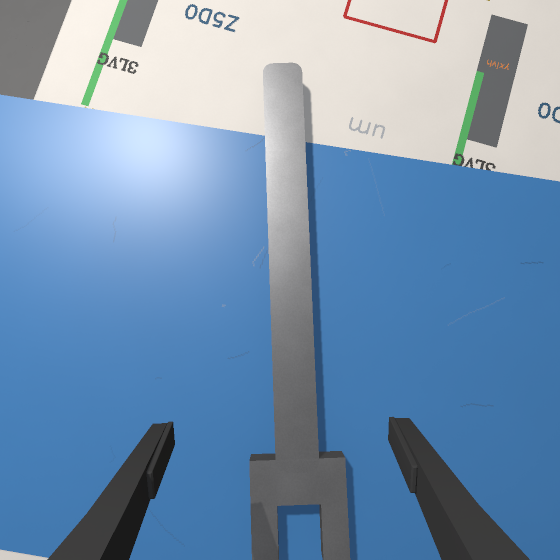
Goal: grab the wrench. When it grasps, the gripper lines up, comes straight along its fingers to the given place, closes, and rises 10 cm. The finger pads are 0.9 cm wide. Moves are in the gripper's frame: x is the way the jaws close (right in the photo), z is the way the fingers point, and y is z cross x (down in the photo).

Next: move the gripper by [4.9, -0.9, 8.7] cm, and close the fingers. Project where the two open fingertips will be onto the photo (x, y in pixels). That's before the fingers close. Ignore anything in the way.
[301, 324] and [440, 321]

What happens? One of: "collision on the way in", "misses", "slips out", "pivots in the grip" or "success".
collision on the way in
